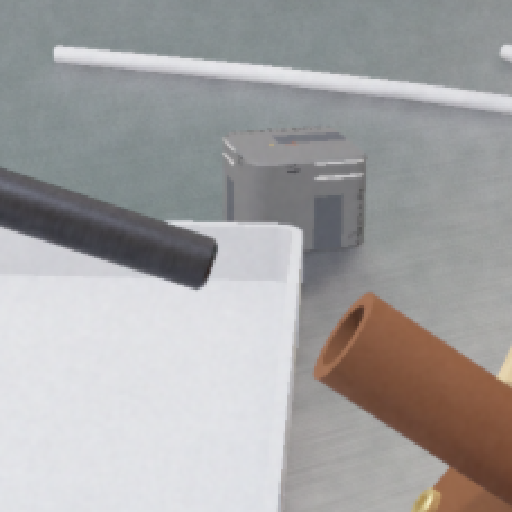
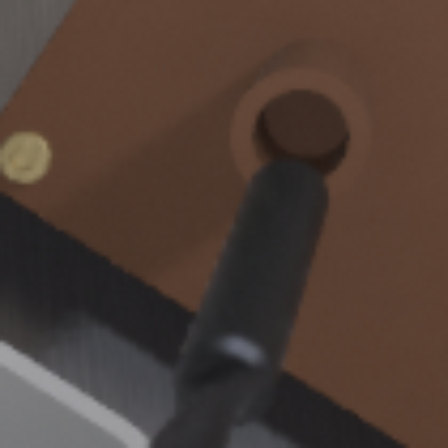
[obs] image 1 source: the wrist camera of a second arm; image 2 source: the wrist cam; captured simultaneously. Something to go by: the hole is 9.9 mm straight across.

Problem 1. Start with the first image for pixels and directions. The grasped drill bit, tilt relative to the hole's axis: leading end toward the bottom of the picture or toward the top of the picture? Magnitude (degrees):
up, 15°

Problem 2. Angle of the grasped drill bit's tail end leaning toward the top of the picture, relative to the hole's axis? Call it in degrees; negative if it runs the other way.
-15

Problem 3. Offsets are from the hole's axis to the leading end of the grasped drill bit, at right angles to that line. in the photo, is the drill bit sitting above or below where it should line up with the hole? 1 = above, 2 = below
2

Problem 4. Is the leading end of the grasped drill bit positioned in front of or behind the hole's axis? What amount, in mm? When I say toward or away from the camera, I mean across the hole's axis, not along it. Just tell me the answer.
in front, 0.5 mm

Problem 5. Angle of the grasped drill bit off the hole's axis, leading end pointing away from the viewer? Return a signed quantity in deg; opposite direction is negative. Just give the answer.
-1

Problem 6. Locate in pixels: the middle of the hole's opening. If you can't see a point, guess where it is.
(343, 335)

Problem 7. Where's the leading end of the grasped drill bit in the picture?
(210, 266)

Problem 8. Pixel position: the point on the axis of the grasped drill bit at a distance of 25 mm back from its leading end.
(31, 207)

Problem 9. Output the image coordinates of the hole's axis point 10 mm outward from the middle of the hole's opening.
(285, 296)

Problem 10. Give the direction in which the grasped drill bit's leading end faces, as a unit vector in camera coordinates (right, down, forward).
[0.92, 0.33, 0.23]

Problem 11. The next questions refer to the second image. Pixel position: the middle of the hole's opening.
(300, 137)

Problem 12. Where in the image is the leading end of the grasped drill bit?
(289, 194)

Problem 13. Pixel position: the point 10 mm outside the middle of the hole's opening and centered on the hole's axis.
(295, 151)

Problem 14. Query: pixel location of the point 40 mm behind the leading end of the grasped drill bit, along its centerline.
(207, 432)

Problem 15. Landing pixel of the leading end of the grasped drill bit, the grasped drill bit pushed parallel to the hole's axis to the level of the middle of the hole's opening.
(300, 158)

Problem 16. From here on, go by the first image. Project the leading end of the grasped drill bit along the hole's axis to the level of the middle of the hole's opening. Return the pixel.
(335, 348)
